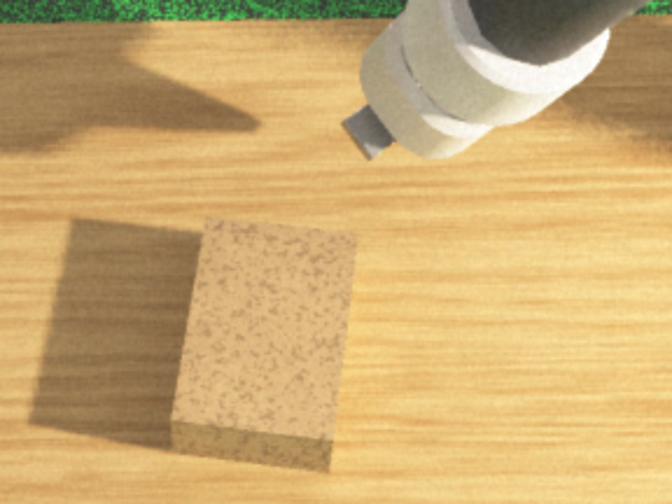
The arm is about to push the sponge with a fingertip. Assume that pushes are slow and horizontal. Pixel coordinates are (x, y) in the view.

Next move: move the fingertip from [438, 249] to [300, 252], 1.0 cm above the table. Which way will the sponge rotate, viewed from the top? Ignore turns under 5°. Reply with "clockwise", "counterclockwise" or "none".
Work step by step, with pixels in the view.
In the view, it goes mostly left.
The center of mass is at [266, 342]. Projected to the push's height, it's at [266, 347].
The push's line passes above the center of mass.
Pushing left, above the center of mass, turns it counterclockwise.
Answer: counterclockwise
